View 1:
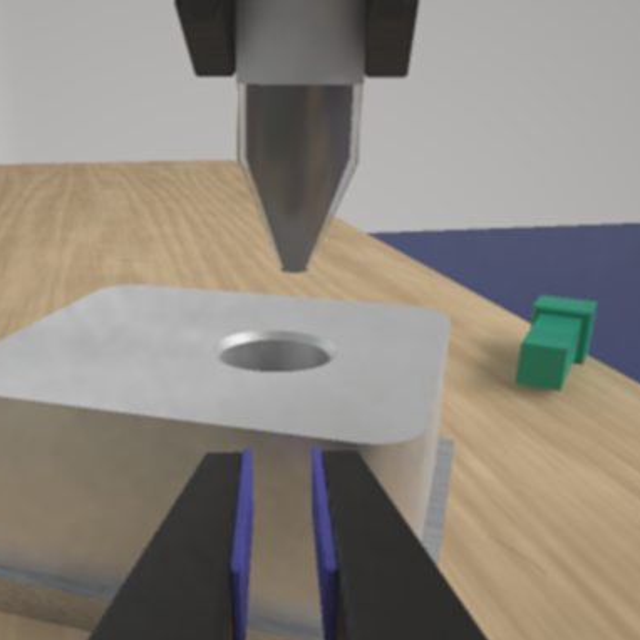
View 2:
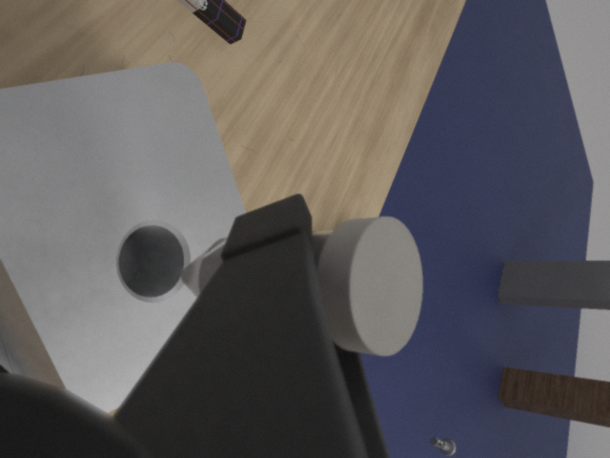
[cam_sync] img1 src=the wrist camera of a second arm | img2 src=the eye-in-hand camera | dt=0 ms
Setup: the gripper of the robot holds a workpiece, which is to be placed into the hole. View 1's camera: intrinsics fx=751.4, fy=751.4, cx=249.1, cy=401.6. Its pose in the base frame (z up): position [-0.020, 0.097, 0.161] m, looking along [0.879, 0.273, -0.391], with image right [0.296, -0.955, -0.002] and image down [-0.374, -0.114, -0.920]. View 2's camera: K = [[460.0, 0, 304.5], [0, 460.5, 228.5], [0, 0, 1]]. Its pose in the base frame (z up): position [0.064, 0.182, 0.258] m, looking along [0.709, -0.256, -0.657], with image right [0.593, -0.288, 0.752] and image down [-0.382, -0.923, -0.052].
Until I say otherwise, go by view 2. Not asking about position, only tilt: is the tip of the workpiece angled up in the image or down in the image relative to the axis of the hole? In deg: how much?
up, 1 deg
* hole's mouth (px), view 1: (274, 349)
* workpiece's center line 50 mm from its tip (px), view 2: (295, 280)
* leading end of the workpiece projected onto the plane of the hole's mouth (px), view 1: (292, 354)
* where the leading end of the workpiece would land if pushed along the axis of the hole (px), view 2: (157, 275)
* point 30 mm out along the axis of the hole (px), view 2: (204, 260)
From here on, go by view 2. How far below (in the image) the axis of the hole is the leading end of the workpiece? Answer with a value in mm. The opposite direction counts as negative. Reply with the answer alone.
+5.2
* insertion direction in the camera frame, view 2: [-0.75, 0.05, 0.66]
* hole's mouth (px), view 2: (156, 261)
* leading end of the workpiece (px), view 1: (294, 269)
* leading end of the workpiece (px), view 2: (189, 275)
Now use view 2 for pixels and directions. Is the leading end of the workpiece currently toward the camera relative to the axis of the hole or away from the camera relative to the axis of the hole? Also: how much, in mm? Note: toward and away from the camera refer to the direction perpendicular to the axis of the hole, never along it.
away, 0.7 mm
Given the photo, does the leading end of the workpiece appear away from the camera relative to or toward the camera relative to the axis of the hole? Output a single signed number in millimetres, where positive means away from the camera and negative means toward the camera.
+0.7
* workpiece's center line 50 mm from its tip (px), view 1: (301, 27)
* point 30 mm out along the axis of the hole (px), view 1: (276, 225)
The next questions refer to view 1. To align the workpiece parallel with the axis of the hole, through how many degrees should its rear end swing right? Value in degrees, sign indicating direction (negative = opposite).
0
